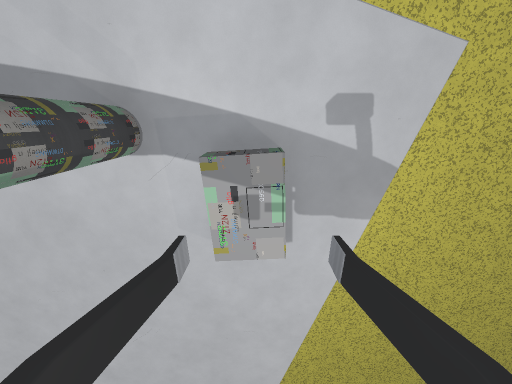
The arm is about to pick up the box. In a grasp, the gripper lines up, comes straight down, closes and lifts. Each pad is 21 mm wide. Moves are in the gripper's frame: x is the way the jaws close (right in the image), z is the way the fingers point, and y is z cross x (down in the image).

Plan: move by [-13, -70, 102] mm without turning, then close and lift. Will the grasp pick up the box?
No.
